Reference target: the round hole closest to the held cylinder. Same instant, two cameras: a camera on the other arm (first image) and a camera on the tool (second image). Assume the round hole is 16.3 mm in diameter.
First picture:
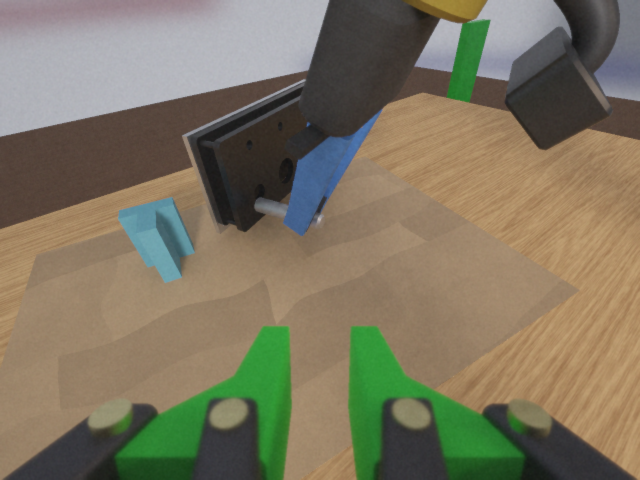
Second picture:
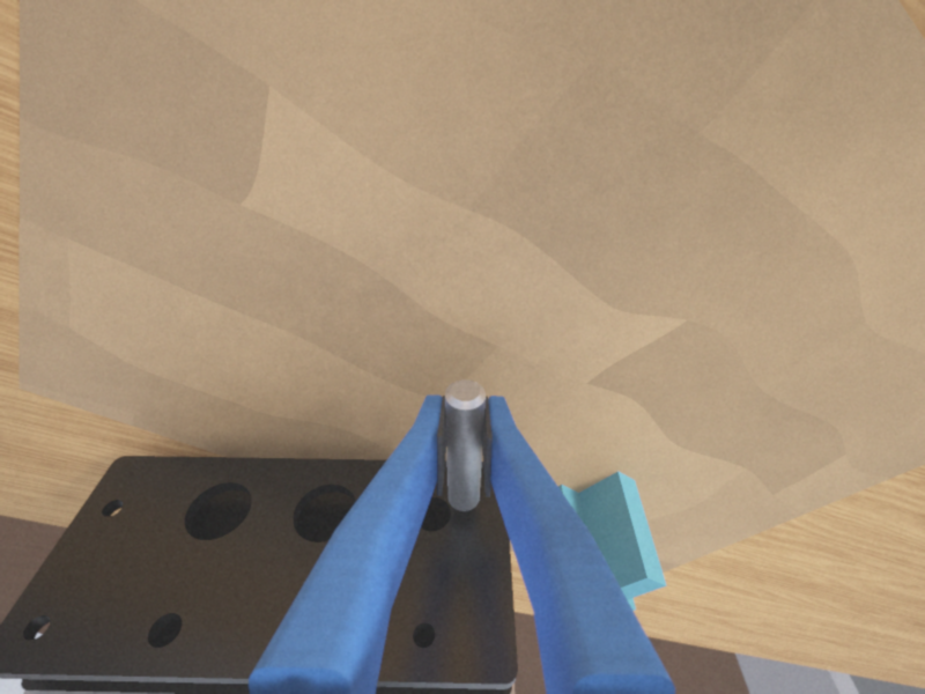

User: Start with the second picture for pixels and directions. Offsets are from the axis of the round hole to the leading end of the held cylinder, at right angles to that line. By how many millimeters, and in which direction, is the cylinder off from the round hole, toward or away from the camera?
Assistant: 2.4 mm away from the camera
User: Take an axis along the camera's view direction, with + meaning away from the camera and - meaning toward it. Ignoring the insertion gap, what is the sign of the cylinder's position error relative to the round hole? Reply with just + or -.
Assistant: +
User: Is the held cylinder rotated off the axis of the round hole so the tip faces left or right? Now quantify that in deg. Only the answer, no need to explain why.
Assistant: 0°
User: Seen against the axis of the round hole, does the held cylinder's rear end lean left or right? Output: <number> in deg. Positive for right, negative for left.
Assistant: 0
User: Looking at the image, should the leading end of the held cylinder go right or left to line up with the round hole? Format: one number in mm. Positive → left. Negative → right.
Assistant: 14.0
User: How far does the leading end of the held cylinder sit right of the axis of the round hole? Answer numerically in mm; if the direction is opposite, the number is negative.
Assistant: 14.0
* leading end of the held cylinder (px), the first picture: (257,204)
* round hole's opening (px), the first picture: (259,192)
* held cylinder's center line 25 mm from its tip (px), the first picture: (279,210)
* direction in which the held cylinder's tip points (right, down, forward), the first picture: [-0.88, -0.27, 0.39]
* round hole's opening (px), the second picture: (432,513)
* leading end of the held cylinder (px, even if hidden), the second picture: (463,498)
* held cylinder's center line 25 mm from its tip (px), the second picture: (464,465)
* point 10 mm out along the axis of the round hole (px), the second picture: (431,502)
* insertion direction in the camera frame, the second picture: [0.00, 0.74, 0.68]
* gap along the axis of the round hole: 7.4 mm
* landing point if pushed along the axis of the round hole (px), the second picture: (463,507)
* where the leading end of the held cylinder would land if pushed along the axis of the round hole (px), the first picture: (251,202)
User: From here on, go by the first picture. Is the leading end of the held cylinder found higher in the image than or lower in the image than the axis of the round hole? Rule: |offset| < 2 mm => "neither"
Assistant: lower
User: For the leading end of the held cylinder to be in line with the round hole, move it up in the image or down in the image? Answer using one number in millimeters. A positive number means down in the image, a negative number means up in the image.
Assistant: -11.4
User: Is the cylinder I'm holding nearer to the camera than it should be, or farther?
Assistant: It's nearer than it should be.
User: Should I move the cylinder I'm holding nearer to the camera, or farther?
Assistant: I should move it farther.
